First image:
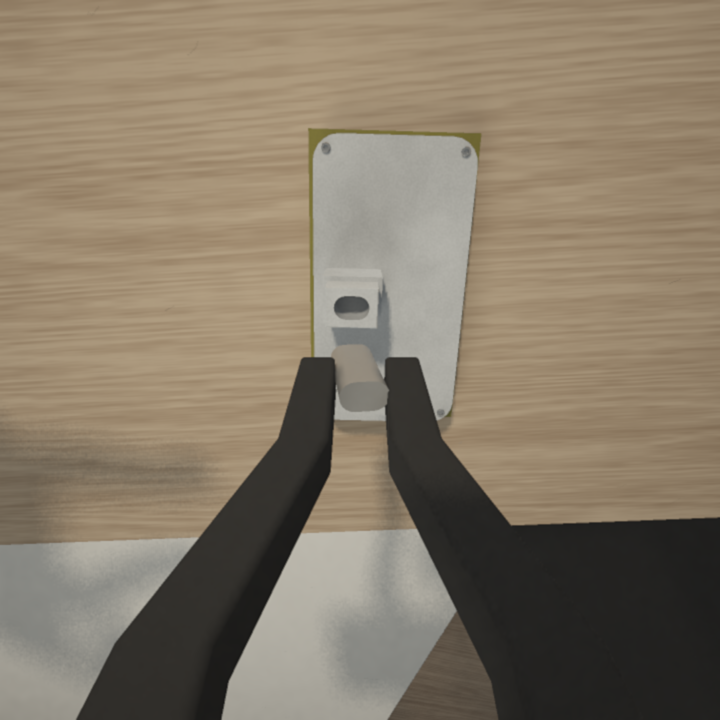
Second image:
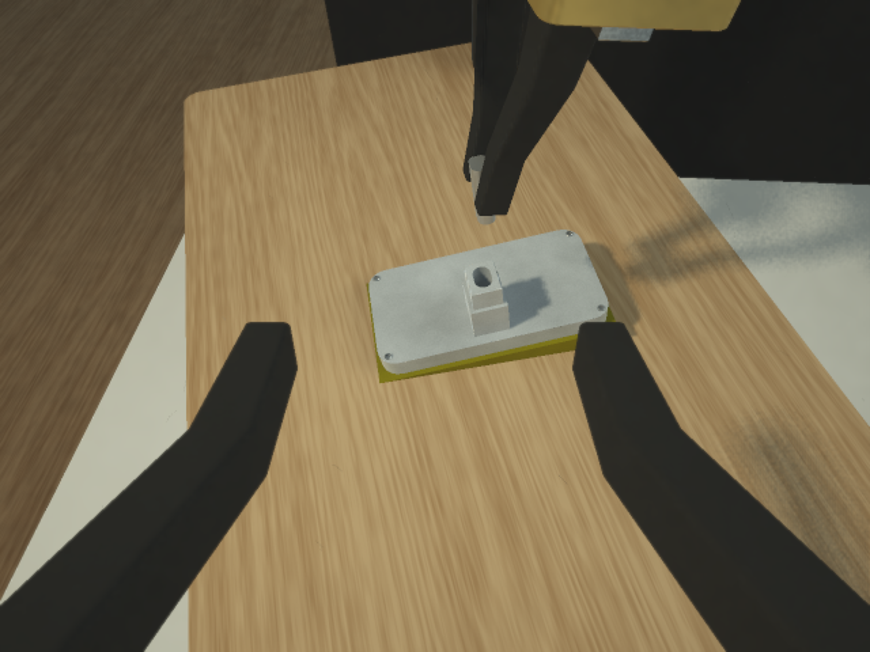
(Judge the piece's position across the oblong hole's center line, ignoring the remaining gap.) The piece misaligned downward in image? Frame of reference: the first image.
Yes

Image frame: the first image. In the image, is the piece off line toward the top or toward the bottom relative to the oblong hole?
Toward the bottom

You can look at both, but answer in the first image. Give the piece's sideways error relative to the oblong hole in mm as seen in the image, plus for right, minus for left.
+1 mm

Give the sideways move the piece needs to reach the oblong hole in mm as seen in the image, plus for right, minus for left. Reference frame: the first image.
-1 mm

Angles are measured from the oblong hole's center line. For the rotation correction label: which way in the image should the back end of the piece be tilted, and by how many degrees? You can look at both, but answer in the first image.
Left, 7.6°

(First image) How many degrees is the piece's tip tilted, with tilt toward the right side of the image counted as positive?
-7.6°

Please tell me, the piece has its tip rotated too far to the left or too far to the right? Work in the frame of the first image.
Too far to the left.
